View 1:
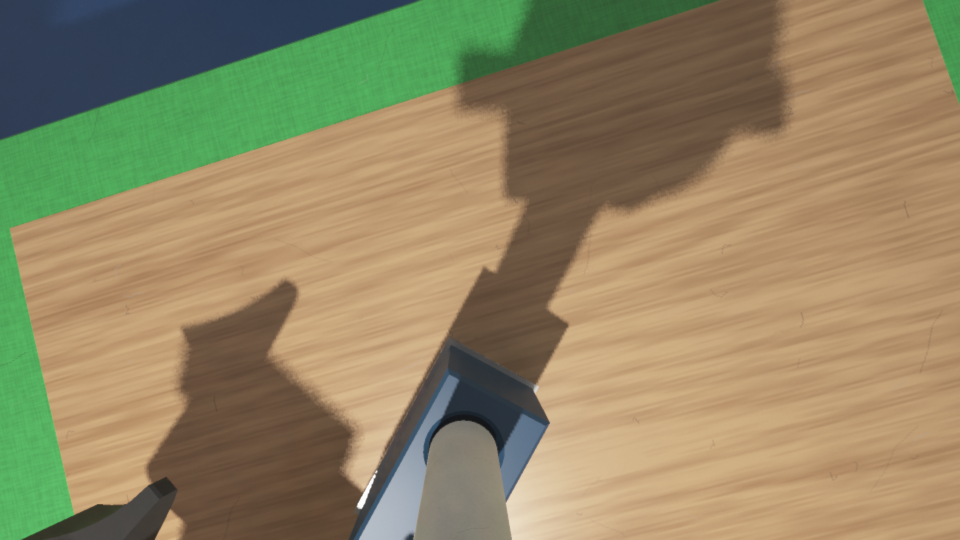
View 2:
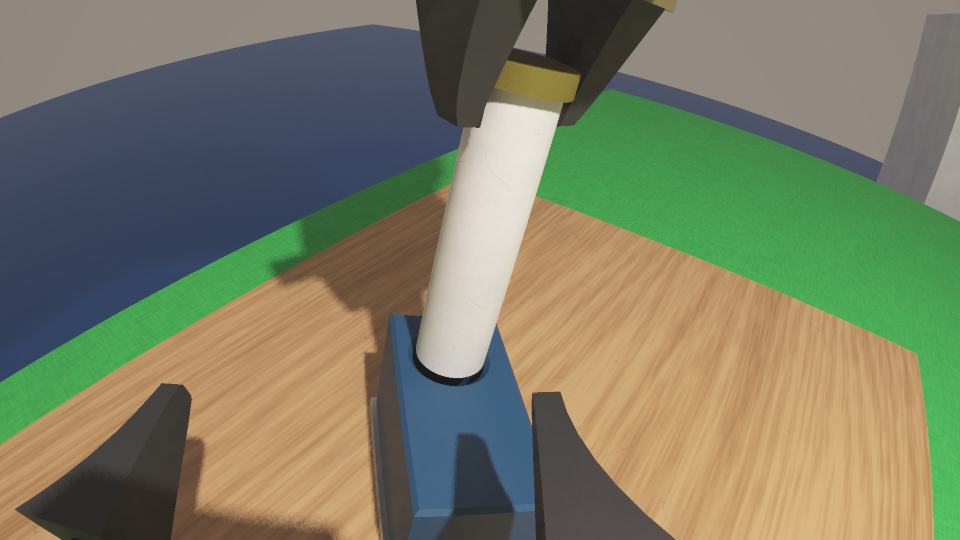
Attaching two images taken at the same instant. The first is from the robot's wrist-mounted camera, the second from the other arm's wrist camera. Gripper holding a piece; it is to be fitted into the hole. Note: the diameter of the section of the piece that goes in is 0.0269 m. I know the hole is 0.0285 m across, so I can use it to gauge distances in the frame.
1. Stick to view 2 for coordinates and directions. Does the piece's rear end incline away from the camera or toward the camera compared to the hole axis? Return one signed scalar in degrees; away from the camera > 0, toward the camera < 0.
-0.2
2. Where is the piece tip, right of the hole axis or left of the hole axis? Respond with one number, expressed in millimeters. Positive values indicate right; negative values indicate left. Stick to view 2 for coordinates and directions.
0.1
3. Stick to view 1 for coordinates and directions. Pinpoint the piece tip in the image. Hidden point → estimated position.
(463, 453)
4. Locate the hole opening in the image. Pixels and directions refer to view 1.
(464, 451)
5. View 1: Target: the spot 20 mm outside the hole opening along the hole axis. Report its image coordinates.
(464, 472)
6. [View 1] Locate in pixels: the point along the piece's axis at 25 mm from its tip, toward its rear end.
(463, 481)
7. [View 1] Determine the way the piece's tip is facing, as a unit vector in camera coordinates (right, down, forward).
[-0.03, -0.03, 1.00]
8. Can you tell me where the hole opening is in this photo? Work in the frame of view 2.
(449, 356)
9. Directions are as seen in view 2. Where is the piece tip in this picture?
(449, 355)
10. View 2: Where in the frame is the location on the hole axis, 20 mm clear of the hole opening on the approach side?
(459, 316)
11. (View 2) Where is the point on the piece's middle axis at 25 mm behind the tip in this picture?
(463, 304)
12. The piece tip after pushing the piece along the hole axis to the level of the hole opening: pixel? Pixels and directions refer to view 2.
(449, 357)
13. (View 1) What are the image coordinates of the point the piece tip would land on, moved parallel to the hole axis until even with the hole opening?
(463, 452)
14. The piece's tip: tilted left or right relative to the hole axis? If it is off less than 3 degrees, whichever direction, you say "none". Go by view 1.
none
